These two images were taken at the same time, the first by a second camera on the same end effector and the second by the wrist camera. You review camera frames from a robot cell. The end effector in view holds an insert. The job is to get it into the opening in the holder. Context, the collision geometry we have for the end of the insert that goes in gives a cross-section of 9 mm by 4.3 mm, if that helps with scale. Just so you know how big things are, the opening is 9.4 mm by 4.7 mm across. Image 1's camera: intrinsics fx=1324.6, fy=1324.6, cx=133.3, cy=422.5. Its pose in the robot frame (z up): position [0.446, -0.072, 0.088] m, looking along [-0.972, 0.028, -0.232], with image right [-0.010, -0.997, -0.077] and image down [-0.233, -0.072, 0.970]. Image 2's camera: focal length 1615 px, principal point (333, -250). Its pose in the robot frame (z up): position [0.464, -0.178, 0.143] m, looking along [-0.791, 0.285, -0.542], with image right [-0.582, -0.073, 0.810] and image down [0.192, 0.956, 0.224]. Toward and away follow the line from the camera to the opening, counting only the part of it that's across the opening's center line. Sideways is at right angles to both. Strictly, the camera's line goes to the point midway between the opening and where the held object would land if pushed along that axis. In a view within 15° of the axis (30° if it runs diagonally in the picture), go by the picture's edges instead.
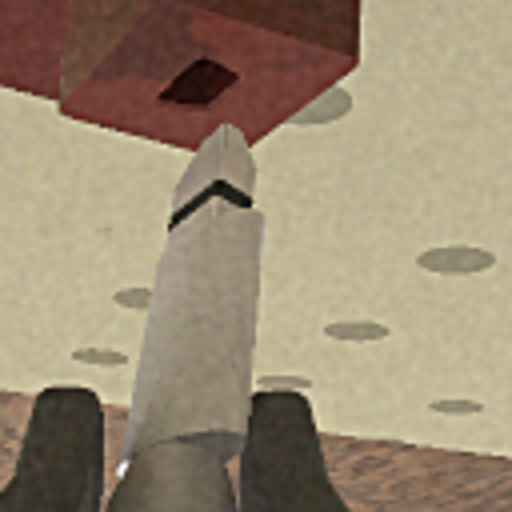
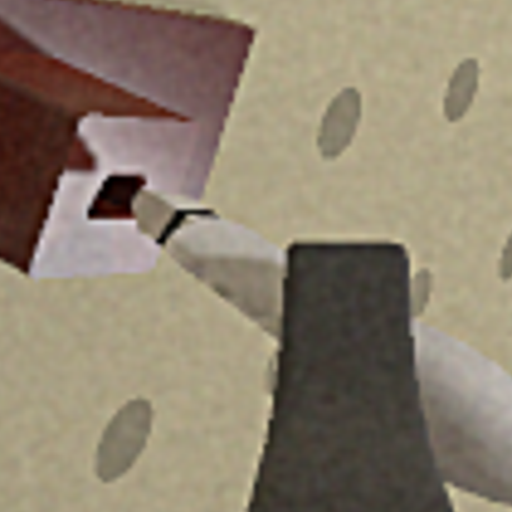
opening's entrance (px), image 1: (200, 89)
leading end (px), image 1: (223, 137)
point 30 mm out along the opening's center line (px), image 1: (177, 415)
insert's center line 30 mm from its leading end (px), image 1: (177, 462)
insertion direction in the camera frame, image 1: [0.08, -0.97, 0.23]
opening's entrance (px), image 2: (119, 196)
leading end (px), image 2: (146, 198)
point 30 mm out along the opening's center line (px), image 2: (326, 301)
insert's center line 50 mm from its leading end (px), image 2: (497, 441)
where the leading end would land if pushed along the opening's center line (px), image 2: (114, 182)
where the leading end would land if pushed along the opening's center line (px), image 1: (227, 85)

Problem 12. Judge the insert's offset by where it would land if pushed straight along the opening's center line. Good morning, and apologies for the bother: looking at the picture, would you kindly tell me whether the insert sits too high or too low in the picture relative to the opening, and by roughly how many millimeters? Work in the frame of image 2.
Too high, by 1.2 mm

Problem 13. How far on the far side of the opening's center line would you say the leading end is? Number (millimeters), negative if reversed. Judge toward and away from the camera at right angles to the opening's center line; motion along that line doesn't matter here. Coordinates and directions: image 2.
-2.2

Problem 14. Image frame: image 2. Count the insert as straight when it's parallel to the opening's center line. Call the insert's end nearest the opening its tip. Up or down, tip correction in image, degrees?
Down 6°

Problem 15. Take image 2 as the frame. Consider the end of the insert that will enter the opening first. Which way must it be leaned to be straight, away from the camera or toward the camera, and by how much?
Toward the camera, 2°

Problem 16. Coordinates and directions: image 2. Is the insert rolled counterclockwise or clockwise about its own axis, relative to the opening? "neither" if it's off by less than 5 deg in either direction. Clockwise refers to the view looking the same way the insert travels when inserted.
neither

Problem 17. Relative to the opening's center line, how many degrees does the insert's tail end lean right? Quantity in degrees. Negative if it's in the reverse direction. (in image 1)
-4

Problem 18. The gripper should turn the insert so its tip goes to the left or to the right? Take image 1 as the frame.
So the tip goes to the left.
